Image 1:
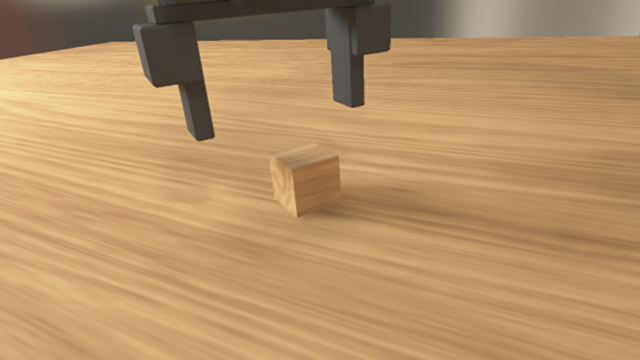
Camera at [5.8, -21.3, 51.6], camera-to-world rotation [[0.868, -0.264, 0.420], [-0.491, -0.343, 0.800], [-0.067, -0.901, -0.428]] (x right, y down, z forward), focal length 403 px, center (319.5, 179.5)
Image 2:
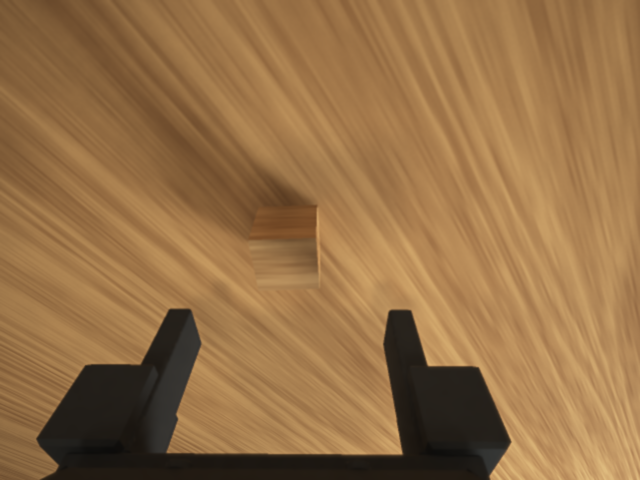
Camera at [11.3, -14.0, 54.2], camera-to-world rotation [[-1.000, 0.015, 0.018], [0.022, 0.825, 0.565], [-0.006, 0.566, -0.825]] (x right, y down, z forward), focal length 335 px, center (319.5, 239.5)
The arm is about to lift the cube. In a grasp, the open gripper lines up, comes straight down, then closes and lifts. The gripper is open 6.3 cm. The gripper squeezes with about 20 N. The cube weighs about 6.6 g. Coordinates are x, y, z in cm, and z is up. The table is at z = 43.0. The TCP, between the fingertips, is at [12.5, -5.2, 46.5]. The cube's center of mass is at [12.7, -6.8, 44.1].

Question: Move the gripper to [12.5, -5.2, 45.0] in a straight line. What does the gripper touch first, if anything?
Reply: Nothing
